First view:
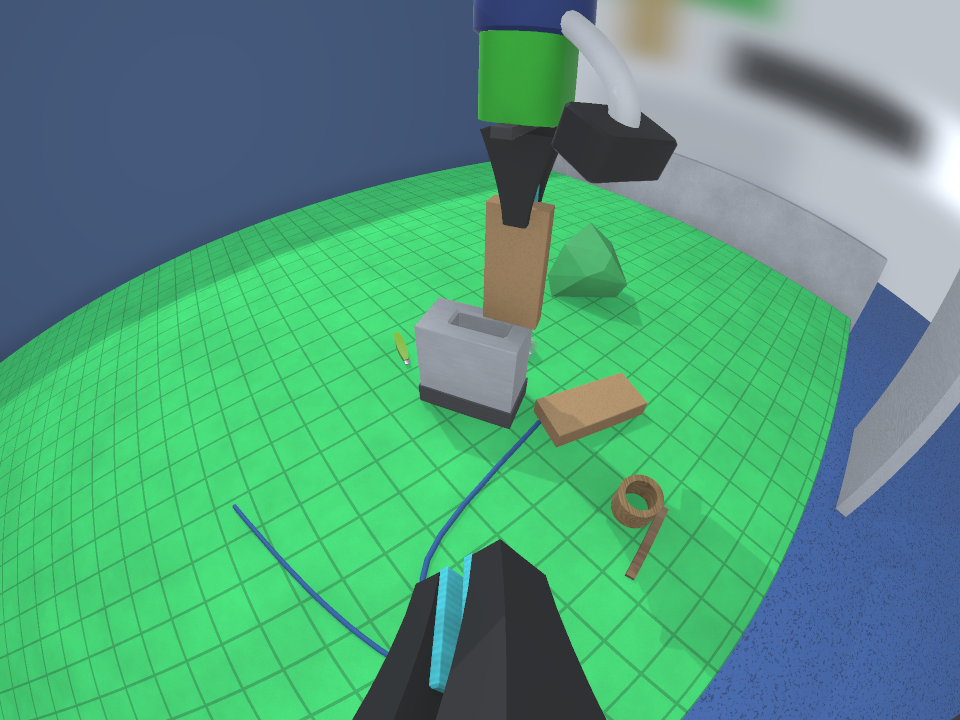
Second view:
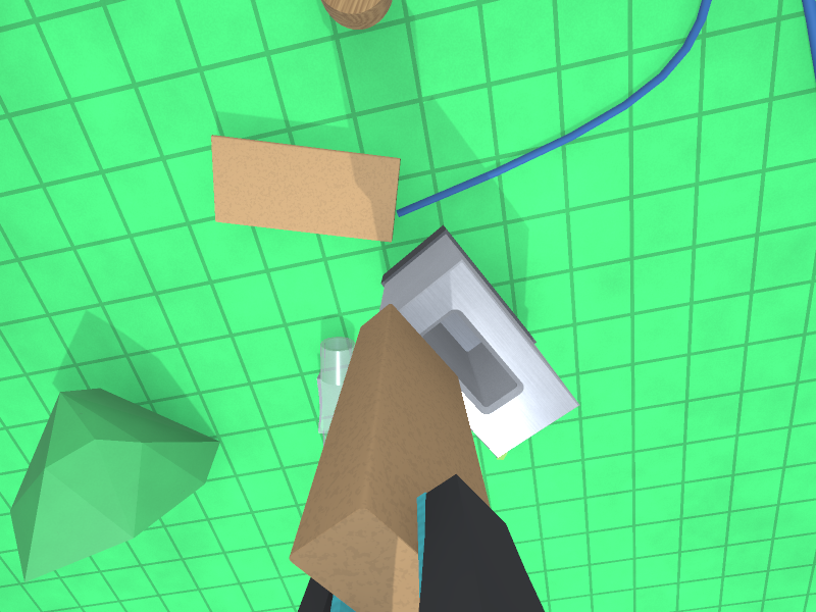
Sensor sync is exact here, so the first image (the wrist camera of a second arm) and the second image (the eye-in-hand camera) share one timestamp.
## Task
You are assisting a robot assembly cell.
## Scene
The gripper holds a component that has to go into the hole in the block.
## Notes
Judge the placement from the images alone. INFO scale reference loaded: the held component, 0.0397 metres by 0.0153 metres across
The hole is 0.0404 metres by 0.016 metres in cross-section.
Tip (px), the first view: (511, 317)
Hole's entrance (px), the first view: (480, 322)
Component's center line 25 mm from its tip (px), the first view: (514, 288)
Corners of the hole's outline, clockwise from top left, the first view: (459, 310), (511, 323), (503, 336), (449, 322)
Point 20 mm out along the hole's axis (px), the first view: (481, 299)
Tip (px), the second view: (410, 353)
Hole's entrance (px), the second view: (471, 364)
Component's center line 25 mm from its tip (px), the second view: (410, 390)
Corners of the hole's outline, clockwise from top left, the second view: (421, 339), (455, 313), (520, 388), (486, 411)
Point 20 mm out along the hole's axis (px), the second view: (481, 393)
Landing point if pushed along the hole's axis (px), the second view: (410, 353)
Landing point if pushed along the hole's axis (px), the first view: (511, 317)
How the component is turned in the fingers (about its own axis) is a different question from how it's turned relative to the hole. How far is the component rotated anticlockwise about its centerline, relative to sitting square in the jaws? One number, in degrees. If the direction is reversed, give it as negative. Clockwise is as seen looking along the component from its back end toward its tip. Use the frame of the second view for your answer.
0.0
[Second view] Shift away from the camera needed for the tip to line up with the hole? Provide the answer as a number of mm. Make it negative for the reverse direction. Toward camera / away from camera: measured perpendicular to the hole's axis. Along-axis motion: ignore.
9
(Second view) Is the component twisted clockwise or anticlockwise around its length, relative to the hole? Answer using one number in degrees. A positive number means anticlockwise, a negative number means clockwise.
0.0
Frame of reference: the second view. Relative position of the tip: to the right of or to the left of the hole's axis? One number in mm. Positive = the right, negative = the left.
-22
